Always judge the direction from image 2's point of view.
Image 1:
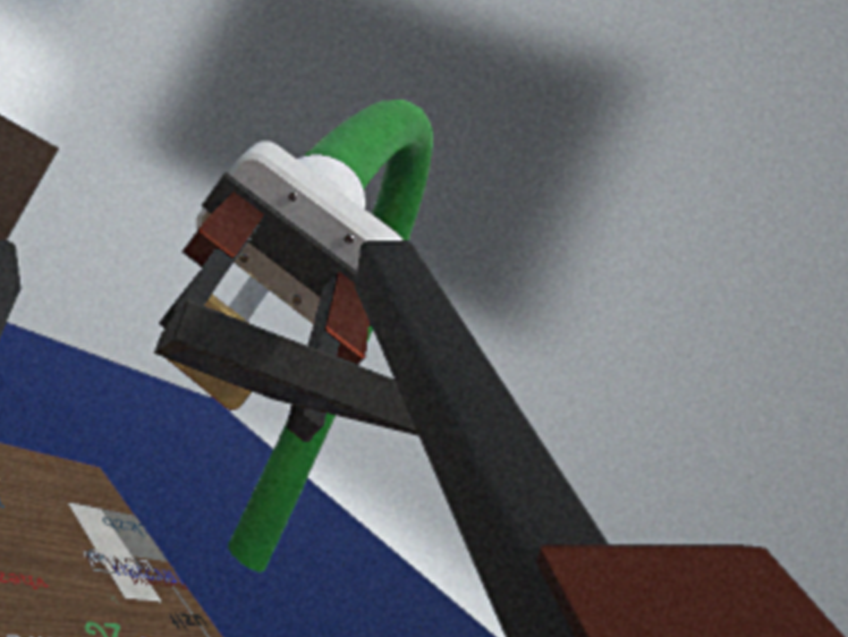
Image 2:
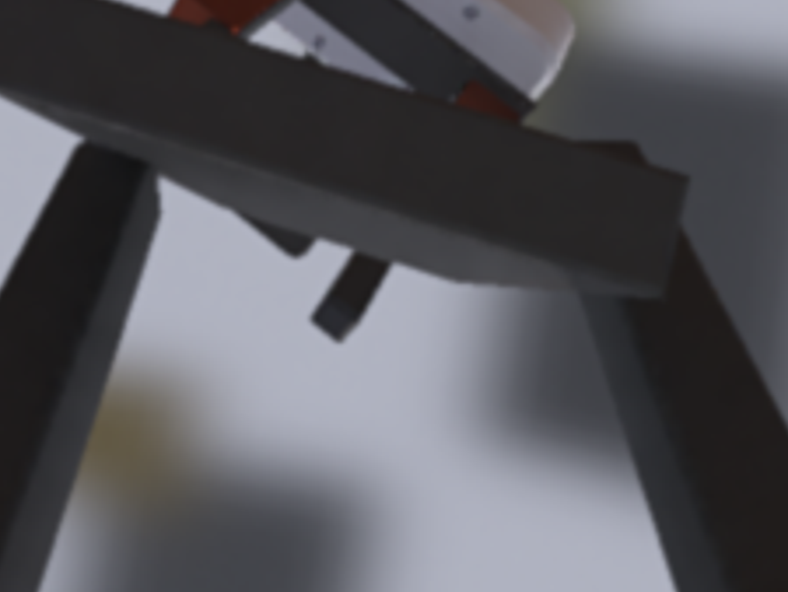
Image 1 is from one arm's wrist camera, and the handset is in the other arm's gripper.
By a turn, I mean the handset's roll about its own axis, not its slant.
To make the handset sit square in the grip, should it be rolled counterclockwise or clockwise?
Counterclockwise
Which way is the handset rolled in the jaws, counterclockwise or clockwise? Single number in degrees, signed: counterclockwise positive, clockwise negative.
-17
